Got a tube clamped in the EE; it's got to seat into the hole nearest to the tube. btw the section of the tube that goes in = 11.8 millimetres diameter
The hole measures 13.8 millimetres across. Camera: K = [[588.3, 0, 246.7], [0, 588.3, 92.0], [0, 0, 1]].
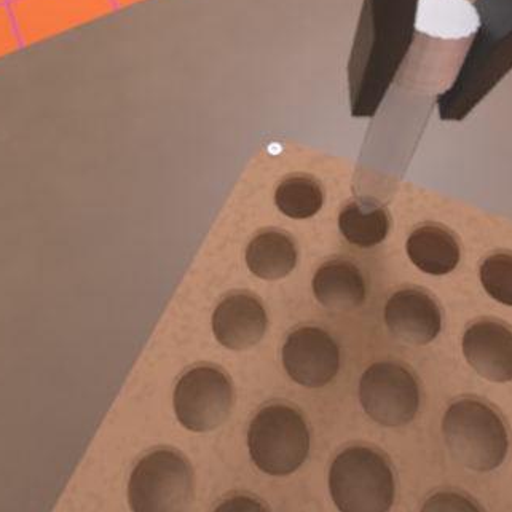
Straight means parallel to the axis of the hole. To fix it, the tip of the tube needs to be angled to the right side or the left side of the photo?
It needs to be angled to the right side.
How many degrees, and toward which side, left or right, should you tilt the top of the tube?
5.1 degrees, left
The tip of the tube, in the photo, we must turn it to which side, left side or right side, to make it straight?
right
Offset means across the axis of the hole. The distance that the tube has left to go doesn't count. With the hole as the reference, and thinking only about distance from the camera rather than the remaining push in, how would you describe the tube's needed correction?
Closer to the camera
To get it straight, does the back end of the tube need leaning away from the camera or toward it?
Toward the camera
